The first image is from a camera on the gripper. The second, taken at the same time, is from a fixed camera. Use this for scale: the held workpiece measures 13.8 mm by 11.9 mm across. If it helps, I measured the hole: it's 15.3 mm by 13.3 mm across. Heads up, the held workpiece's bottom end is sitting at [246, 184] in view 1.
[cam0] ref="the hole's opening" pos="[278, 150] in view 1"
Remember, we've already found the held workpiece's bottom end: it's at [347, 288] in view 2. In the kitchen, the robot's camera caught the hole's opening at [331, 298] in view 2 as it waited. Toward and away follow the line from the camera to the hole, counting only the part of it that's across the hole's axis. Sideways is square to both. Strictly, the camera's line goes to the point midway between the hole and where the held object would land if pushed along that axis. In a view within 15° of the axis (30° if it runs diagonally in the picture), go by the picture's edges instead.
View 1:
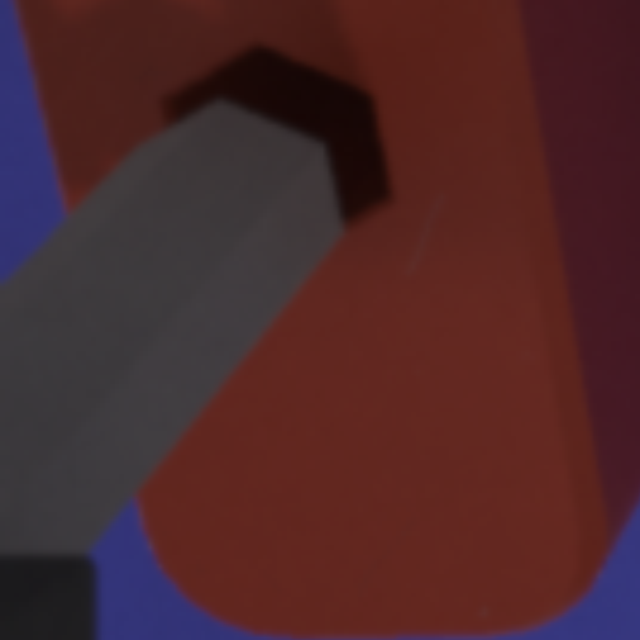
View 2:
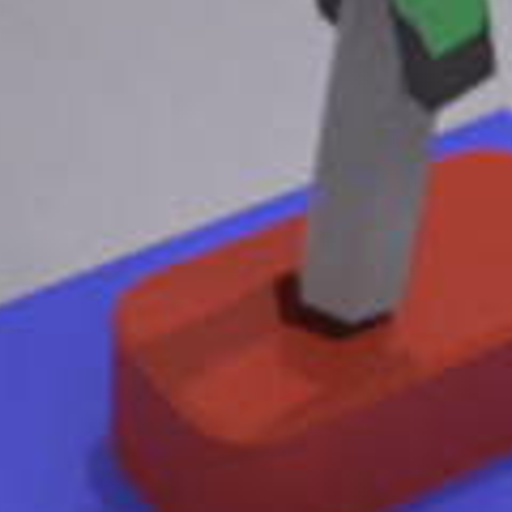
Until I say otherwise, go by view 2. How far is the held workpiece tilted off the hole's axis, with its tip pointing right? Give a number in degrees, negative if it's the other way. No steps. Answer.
-3

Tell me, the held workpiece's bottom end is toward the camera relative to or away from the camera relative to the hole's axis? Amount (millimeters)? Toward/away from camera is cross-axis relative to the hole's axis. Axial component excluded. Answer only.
0 mm

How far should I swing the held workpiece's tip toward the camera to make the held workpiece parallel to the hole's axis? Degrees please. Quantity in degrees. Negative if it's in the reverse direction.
-3

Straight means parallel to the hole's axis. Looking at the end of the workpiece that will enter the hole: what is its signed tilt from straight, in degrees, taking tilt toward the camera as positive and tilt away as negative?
3°
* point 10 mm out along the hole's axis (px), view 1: [190, 236]
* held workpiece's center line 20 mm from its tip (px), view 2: [371, 158]
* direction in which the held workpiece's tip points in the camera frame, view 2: [-0.09, 0.76, 0.64]
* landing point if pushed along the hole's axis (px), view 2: [345, 300]
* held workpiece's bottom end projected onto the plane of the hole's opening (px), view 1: [263, 168]

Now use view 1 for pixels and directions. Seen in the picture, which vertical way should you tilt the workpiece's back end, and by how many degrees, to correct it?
Up, 3°

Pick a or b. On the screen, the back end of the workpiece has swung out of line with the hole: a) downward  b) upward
a
